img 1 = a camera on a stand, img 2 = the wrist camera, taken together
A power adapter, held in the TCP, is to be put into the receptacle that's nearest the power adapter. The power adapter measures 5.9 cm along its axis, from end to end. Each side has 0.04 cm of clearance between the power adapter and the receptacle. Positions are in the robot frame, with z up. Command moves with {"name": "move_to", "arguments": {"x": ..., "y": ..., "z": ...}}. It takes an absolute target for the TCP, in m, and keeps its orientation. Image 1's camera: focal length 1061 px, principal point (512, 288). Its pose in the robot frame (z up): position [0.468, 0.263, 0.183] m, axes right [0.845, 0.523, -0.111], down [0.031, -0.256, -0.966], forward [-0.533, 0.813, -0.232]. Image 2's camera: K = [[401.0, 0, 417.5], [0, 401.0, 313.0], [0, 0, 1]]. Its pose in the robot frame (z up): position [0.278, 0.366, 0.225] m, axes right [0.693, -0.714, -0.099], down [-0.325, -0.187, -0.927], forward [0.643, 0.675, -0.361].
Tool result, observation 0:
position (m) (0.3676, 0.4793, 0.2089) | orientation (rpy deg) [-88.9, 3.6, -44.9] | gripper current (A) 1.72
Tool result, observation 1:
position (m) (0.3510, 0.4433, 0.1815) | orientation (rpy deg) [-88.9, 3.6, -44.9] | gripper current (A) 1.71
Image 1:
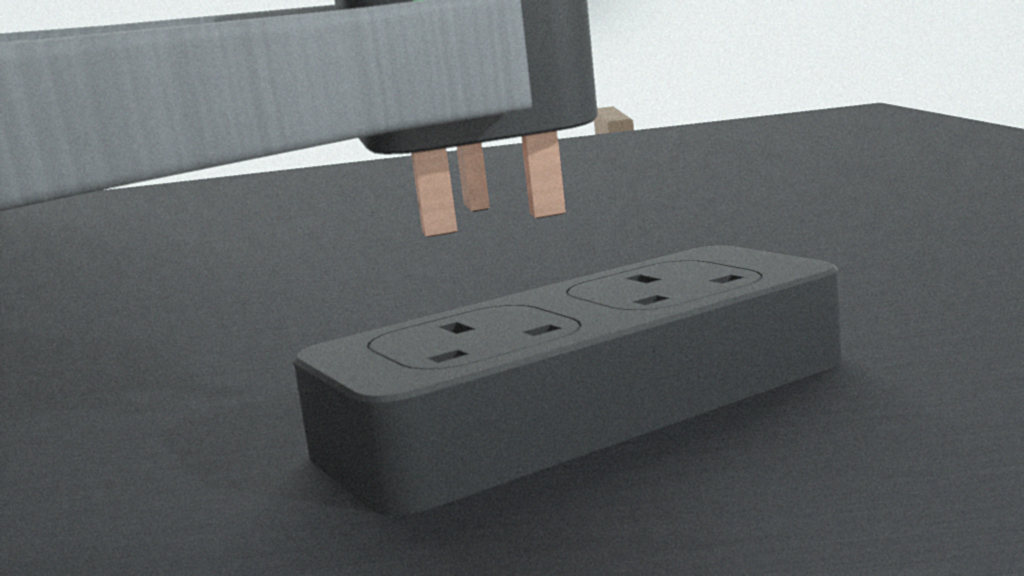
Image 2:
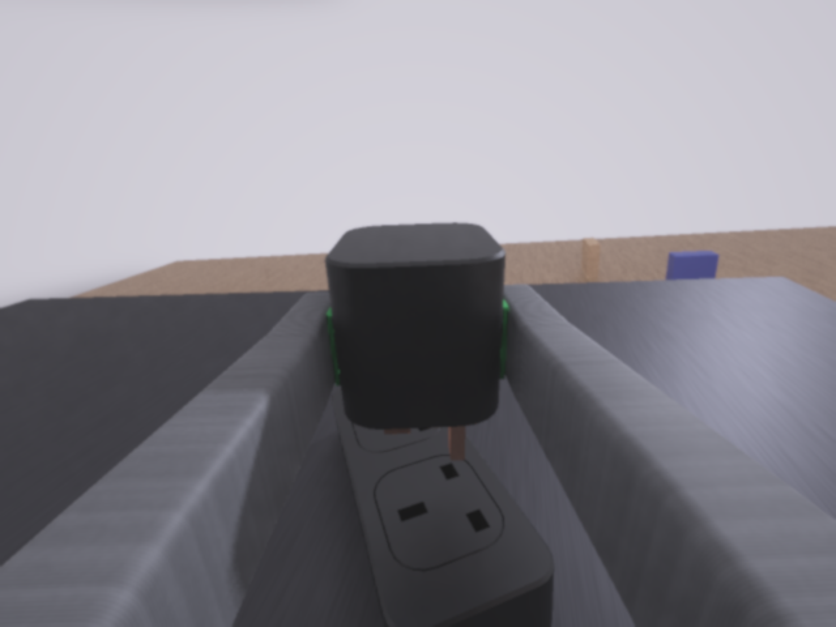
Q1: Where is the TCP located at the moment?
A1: (0.3510, 0.4433, 0.1815)

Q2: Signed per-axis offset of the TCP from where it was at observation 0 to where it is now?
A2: (-0.0166, -0.0360, -0.0274)

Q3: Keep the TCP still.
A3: {"name": "move_to", "arguments": {"x": 0.3510, "y": 0.4433, "z": 0.1815}}
